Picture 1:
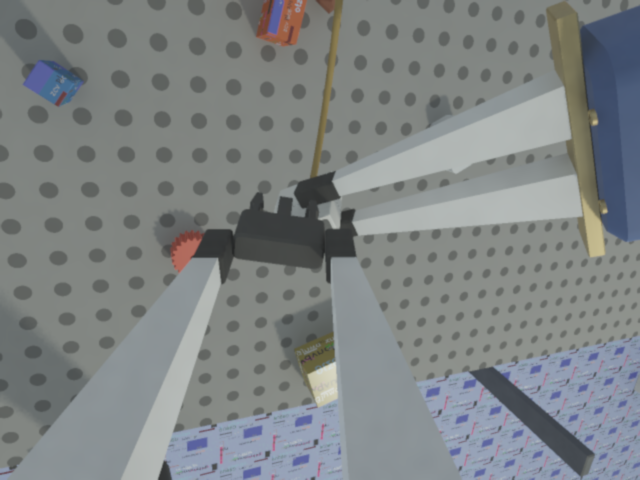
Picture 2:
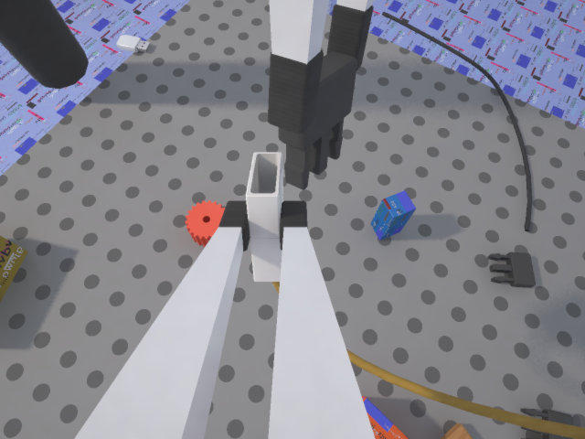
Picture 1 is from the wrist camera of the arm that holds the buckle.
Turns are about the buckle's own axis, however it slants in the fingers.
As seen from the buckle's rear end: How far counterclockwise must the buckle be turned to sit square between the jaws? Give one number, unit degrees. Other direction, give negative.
9
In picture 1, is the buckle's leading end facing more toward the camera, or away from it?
Away
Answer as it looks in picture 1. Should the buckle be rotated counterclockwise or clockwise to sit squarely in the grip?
Counterclockwise
